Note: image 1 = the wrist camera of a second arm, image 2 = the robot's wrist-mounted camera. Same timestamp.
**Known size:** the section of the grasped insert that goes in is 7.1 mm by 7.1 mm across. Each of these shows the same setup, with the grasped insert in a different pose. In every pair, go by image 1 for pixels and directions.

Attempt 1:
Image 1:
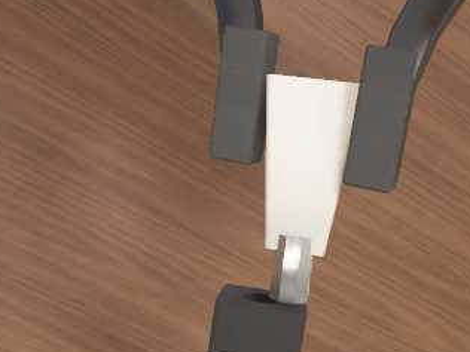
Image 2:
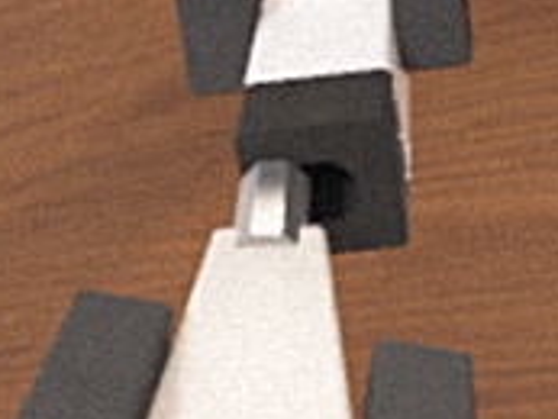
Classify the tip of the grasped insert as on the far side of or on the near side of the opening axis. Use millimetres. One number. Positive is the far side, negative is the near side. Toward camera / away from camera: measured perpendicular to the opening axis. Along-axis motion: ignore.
-1.7

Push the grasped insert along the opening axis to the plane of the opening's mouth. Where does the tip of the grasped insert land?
(287, 304)

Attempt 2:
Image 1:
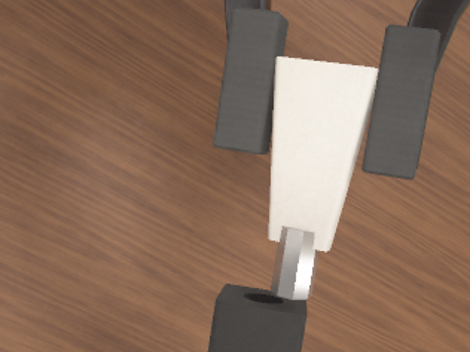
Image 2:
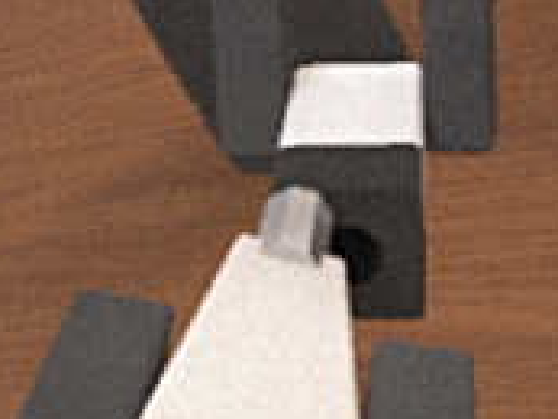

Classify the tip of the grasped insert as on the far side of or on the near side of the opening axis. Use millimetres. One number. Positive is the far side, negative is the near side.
-6.9

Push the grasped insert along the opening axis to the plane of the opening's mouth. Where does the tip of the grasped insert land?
(288, 310)

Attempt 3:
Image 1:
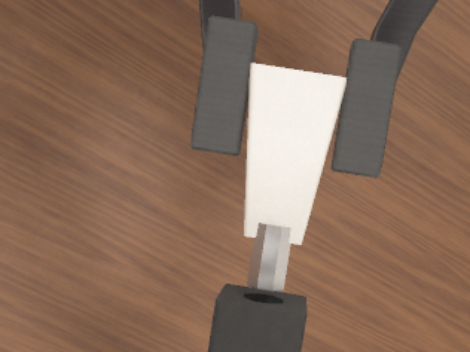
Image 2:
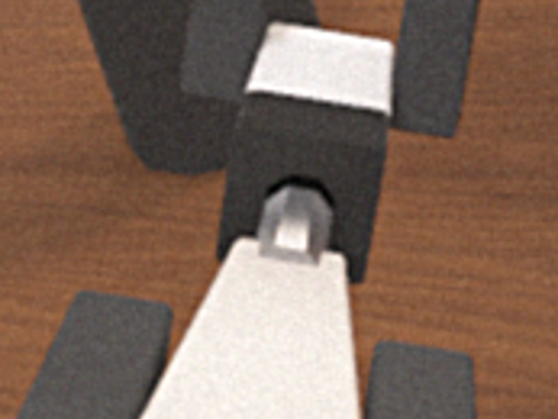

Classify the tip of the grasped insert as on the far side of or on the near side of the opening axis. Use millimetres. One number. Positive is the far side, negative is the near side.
0.0

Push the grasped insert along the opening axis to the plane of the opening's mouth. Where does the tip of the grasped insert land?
(263, 298)

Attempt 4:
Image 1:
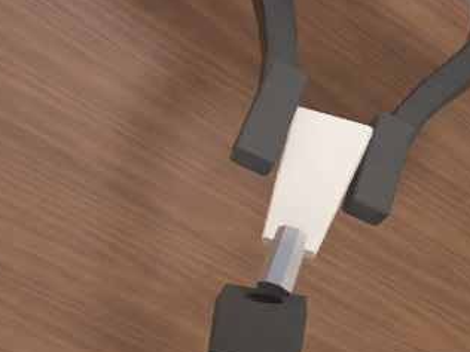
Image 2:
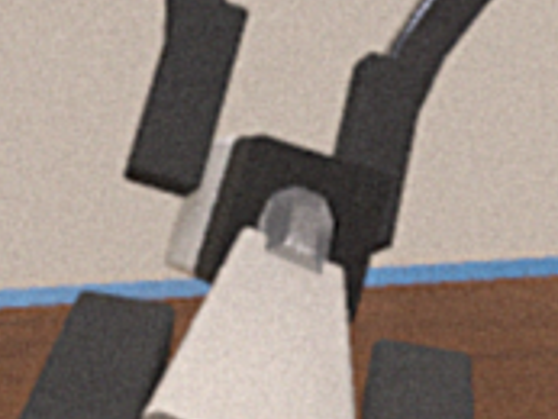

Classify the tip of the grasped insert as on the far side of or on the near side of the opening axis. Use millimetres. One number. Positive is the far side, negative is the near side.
-0.9

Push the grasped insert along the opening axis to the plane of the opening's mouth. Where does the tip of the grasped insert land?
(271, 300)
